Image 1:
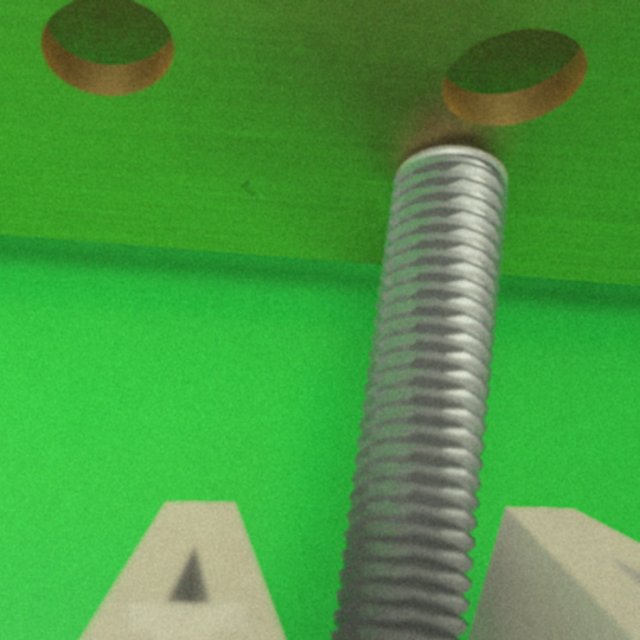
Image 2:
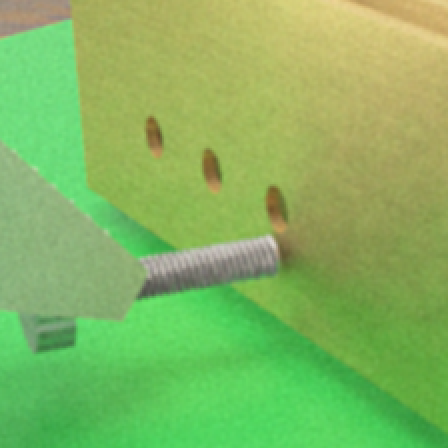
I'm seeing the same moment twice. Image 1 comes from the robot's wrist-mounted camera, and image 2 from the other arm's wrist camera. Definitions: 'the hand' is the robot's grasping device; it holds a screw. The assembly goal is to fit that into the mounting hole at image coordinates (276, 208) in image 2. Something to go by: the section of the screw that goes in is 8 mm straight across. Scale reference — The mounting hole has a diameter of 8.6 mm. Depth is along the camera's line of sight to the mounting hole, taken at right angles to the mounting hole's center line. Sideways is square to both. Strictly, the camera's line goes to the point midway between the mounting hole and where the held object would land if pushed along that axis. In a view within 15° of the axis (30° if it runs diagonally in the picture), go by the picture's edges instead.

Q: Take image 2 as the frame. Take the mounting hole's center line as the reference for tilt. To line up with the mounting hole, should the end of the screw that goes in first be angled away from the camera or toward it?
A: away
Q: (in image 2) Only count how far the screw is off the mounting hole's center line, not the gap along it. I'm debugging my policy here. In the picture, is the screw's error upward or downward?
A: Downward
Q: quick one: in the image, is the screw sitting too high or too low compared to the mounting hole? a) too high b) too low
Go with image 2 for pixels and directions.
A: b
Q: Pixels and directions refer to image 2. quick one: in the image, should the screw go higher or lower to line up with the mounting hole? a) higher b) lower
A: a
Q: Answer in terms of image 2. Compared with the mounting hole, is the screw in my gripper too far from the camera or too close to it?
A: It's too far from the camera.
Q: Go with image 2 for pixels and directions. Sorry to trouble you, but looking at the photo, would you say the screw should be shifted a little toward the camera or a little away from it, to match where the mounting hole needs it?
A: toward
